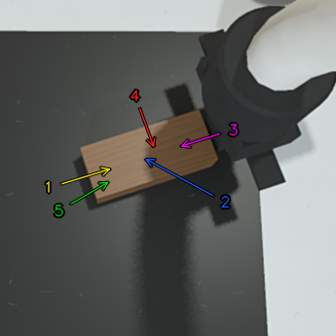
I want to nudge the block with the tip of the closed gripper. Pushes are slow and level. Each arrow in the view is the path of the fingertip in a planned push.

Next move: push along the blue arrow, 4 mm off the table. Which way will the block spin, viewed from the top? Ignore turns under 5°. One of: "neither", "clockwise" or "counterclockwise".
counterclockwise
